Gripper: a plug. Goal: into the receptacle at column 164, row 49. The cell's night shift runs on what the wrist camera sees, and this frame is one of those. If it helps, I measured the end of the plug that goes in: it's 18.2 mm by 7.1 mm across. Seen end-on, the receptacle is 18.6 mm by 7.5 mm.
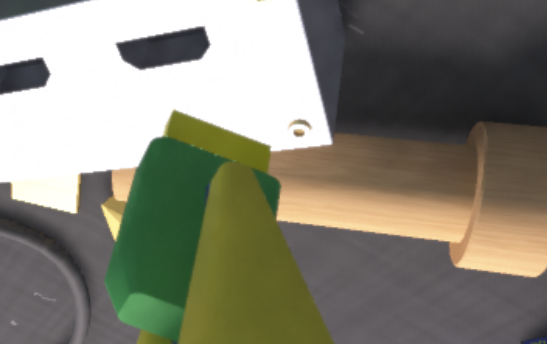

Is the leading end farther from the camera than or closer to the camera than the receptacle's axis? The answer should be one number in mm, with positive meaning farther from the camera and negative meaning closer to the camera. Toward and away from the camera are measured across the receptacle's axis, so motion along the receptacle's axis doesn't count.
-2

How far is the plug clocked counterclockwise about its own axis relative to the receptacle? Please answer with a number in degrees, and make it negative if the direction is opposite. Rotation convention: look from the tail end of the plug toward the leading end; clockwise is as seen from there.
-38.5

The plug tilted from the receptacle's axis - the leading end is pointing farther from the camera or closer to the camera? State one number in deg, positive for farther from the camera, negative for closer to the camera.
-1.3

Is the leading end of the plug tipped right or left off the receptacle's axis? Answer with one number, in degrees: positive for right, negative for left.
-1.3
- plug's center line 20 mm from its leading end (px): (196, 225)
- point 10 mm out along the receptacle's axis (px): (153, 82)
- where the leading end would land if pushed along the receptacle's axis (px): (234, 58)
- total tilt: 1.9°
